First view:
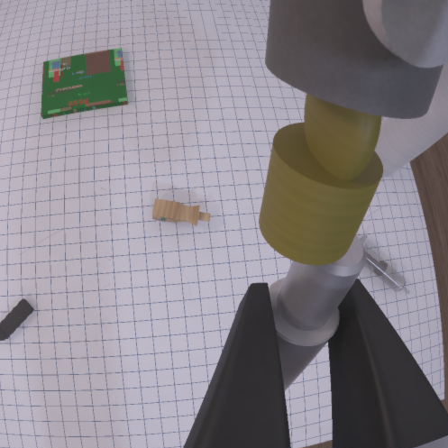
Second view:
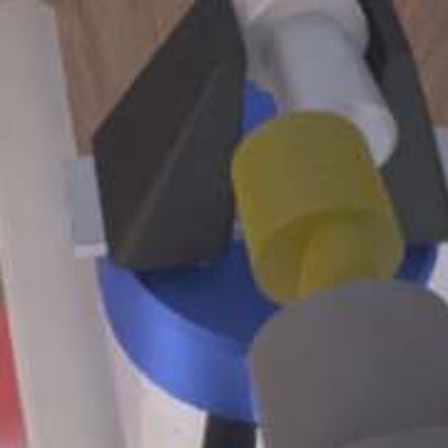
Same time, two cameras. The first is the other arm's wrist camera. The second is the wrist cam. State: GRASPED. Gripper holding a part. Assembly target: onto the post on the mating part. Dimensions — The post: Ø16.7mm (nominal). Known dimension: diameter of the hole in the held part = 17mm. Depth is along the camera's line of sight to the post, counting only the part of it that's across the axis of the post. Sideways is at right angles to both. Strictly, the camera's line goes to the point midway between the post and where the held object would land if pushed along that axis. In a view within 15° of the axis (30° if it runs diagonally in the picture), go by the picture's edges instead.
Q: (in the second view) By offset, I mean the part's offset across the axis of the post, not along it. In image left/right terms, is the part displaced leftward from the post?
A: Yes
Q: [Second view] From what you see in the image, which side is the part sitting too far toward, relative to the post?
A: The left
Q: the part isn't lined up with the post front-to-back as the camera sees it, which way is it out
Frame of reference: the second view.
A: forward, toward the camera
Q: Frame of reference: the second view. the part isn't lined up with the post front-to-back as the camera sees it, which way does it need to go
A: back, away from the camera
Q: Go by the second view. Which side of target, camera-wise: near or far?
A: Near.
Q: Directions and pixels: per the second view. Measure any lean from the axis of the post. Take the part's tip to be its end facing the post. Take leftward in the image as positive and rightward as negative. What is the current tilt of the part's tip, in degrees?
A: -2°
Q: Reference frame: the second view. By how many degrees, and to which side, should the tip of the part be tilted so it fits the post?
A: 2° to the left
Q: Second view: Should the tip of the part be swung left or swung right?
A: It should be swung left.
